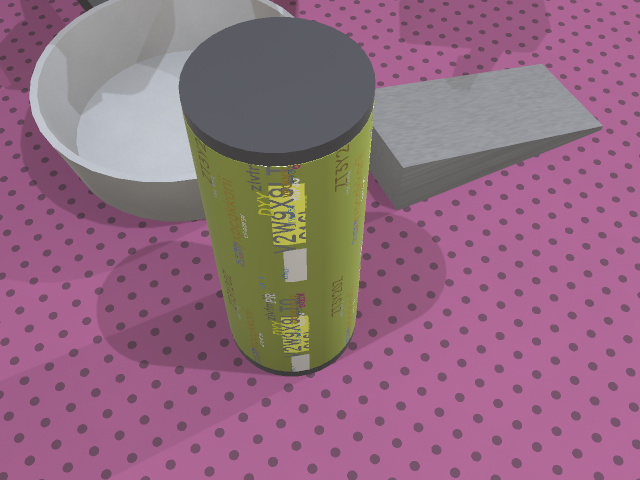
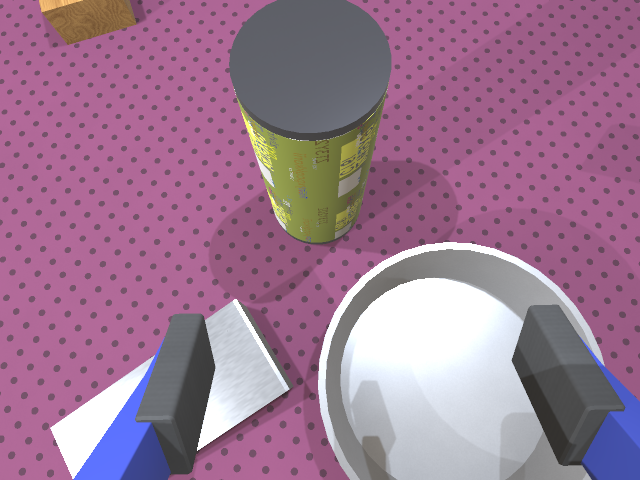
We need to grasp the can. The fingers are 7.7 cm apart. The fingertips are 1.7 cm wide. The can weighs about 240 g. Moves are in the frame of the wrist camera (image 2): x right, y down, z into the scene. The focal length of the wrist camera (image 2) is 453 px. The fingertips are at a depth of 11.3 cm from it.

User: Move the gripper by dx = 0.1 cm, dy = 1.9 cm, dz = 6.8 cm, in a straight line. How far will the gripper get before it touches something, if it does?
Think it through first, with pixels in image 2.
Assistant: Path of the gripper's tip: [364, 337] to [349, 348]
Height above the table: 14.5 cm to 7.4 cm
Nothing is in the way.
Answer: All the way

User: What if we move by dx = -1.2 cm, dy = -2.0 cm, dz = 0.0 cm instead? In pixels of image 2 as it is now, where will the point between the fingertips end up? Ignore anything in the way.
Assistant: [316, 259]

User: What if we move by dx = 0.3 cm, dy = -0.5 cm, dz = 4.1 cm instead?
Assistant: [360, 296]

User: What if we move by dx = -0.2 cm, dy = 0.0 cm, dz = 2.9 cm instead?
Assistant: [350, 317]

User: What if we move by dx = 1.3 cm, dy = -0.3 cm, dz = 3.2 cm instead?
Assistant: [396, 306]
